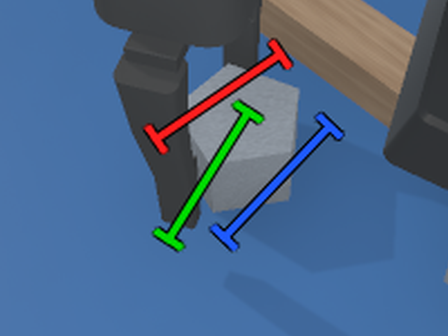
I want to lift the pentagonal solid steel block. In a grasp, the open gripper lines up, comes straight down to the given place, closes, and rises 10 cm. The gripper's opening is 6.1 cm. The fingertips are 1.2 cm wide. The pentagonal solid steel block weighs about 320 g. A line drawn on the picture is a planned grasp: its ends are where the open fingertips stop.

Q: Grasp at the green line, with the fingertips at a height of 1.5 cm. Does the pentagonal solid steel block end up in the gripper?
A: No.
